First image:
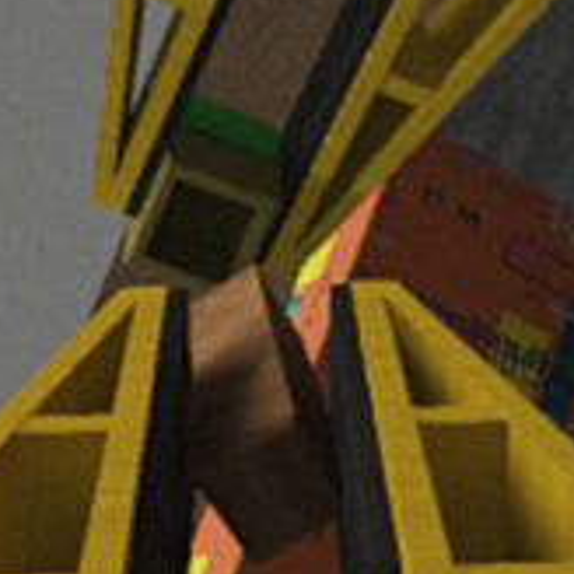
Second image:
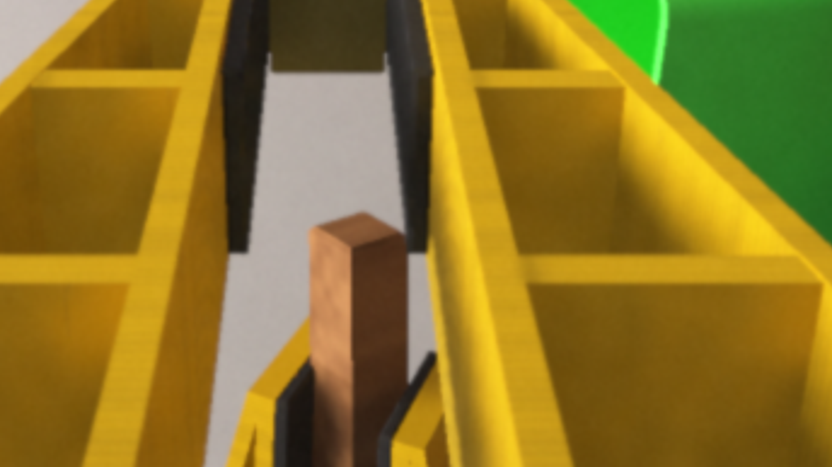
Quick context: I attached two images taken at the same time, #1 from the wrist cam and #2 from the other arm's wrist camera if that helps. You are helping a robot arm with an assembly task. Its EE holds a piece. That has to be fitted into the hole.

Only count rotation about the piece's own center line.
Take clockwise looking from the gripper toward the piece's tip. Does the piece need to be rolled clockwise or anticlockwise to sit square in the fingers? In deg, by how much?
31° clockwise

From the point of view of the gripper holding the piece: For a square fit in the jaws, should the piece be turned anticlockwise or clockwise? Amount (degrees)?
31° clockwise
